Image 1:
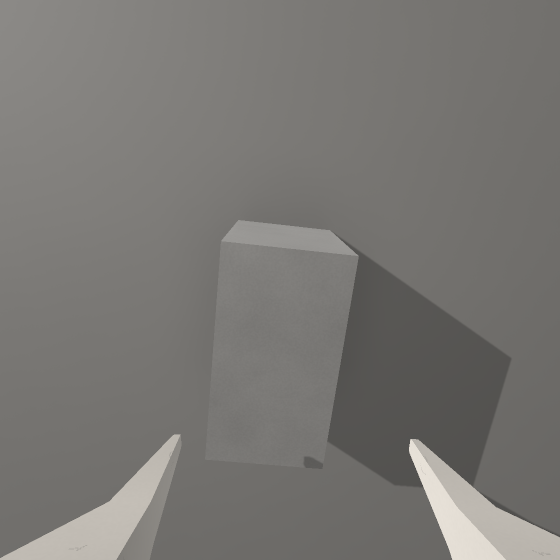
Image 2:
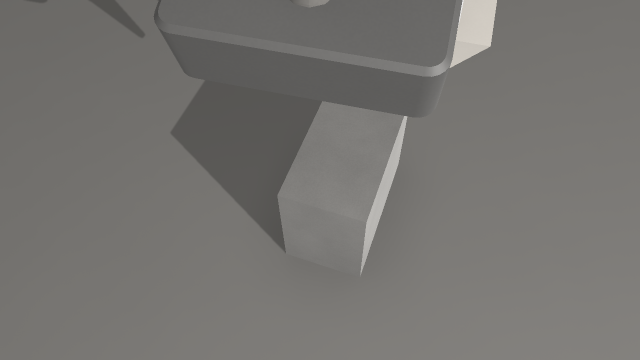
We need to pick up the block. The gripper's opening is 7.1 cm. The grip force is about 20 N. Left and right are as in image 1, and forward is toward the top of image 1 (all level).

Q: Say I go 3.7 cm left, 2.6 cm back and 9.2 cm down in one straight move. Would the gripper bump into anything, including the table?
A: Yes.
